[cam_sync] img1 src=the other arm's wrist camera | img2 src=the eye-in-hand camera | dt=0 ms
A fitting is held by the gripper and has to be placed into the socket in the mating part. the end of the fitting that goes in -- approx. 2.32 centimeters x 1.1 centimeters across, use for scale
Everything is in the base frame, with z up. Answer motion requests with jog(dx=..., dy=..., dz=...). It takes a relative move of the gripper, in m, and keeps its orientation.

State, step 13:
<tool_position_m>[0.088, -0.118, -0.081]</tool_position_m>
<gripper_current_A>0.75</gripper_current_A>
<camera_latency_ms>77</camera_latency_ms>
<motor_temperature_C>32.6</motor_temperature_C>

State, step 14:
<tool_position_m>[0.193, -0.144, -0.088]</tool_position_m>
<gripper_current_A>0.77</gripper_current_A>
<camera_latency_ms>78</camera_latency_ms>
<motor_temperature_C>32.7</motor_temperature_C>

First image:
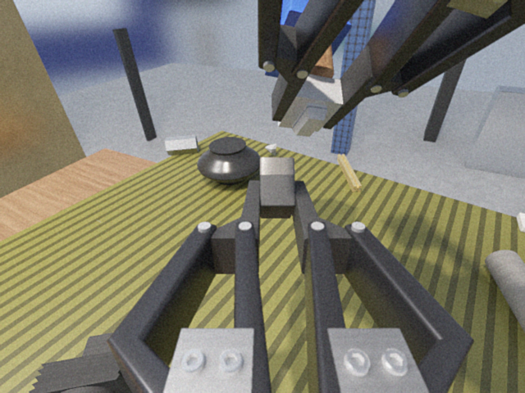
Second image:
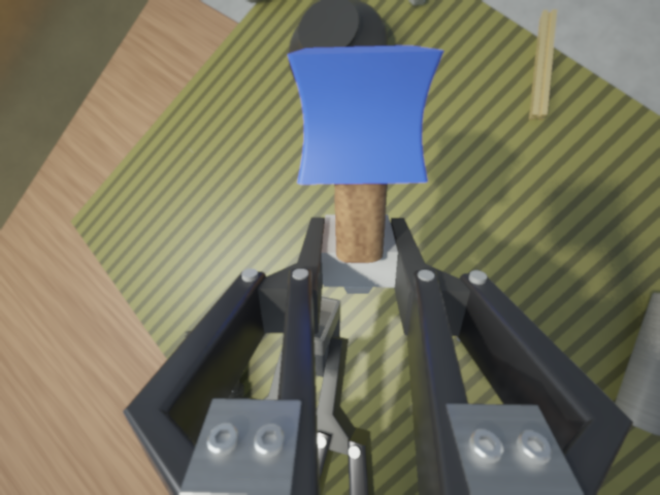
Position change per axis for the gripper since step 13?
[0.105, -0.026, -0.007]
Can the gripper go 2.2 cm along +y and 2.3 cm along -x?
jog(dx=-0.023, dy=0.022, dz=0.000)
